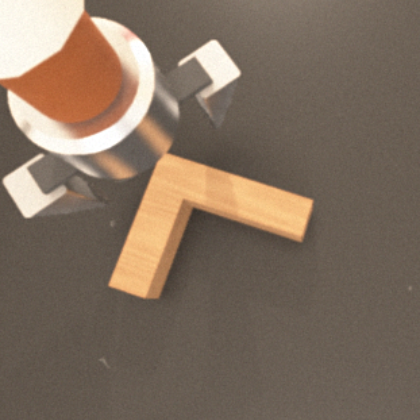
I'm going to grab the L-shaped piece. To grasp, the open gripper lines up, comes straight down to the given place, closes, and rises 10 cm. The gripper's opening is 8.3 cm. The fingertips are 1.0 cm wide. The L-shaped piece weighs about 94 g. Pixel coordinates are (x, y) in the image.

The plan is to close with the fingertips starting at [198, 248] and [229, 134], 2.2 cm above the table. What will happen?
It's held firmly, and lifts cleanly.
